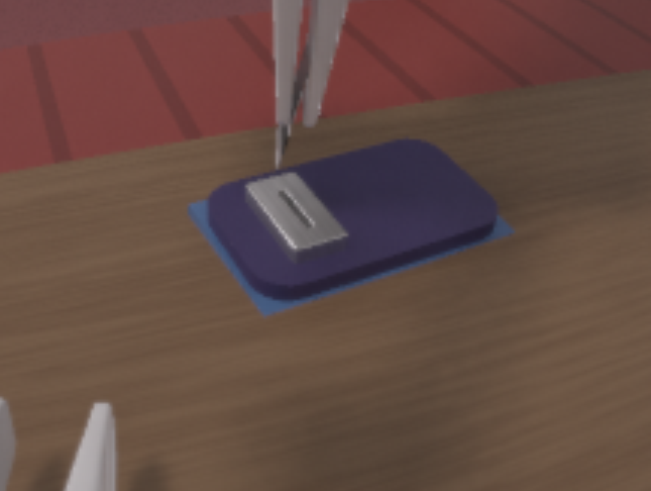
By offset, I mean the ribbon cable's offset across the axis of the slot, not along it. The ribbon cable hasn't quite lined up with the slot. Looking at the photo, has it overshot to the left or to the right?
It has overshot to the left.
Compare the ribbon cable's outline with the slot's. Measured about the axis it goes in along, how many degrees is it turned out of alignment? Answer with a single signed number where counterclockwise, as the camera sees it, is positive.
-27 degrees
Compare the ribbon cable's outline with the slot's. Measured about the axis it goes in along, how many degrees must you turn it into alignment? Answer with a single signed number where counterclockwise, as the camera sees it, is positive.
+27 degrees
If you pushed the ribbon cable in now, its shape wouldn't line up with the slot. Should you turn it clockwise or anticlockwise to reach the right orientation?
Turn it anticlockwise.
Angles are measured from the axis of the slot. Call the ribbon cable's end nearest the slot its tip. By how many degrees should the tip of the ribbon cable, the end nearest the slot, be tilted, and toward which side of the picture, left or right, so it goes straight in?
12° to the right
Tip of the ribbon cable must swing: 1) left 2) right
2
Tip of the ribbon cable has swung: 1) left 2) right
1
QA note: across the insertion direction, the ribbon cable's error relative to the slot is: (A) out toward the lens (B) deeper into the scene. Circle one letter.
B
